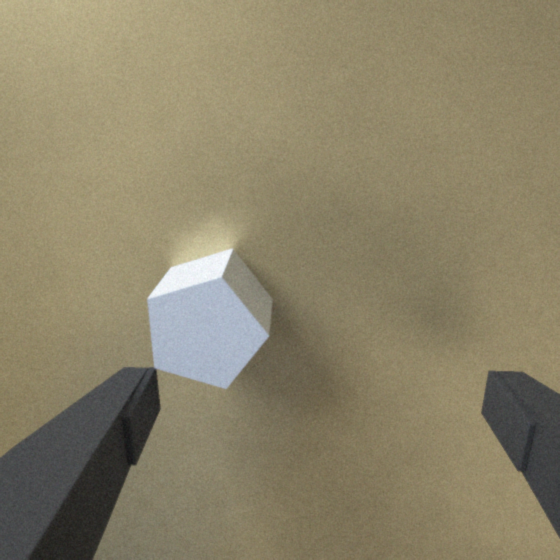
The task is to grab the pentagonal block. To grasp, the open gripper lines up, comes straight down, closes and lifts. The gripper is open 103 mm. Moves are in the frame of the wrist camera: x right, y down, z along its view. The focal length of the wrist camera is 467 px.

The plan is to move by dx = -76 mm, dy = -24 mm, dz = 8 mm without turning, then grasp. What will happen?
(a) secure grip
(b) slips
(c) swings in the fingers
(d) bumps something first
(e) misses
d
